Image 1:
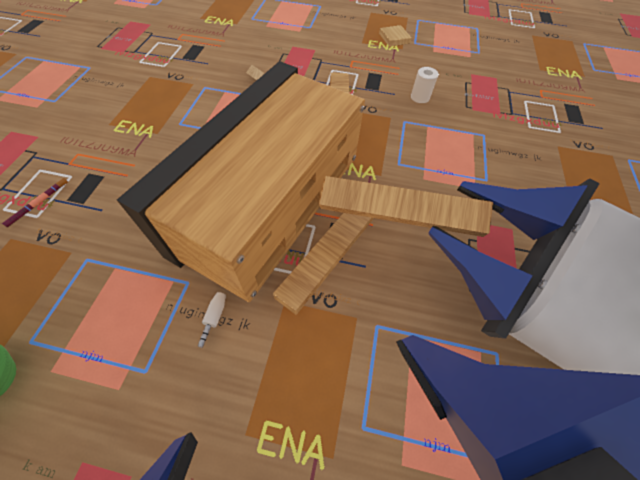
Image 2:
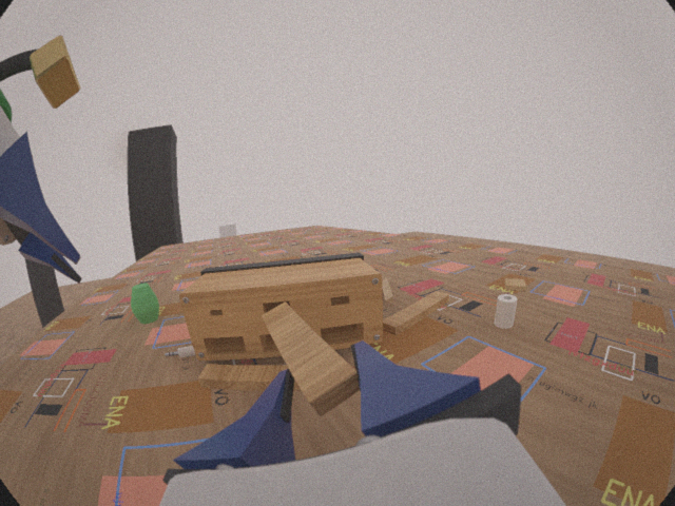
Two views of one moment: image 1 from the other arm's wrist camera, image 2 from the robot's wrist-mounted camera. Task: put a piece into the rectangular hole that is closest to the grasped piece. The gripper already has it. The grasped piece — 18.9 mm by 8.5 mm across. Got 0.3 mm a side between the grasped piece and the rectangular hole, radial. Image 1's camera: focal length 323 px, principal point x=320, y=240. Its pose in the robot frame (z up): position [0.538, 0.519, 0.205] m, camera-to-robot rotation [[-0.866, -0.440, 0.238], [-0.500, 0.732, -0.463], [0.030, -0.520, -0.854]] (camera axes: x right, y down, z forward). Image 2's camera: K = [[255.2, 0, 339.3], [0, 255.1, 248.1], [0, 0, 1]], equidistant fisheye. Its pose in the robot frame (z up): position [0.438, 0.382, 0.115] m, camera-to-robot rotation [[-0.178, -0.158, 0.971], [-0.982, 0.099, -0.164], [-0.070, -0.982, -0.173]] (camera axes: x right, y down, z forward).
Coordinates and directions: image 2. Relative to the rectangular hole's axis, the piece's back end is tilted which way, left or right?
right
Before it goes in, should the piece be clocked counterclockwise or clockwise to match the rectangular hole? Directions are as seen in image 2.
clockwise
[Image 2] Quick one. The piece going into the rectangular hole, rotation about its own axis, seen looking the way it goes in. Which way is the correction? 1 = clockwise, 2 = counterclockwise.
1
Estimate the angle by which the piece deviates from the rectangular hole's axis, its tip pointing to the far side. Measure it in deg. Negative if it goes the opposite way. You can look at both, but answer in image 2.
9
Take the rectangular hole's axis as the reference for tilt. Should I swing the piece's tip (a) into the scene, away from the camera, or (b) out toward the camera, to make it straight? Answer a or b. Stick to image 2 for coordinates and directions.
b
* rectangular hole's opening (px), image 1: x=308, y=186
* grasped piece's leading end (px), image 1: x=322, y=192
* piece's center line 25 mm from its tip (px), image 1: x=361, y=199
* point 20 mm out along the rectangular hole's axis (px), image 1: x=335, y=198
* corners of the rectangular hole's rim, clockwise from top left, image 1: x=316, y=171, x=315, y=181, x=300, y=200, x=300, y=191
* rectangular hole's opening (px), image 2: x=276, y=307
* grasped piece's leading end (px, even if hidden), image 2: x=276, y=313
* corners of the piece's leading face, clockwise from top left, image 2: x=262, y=315, x=284, y=302, x=289, y=311, x=267, y=324
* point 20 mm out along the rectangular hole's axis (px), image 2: x=275, y=319
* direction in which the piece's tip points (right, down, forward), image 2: [-0.43, -0.05, 0.90]
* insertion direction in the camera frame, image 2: [-0.18, -0.16, 0.97]
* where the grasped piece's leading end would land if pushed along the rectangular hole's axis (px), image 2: x=276, y=307
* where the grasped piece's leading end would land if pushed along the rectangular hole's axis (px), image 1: x=308, y=185
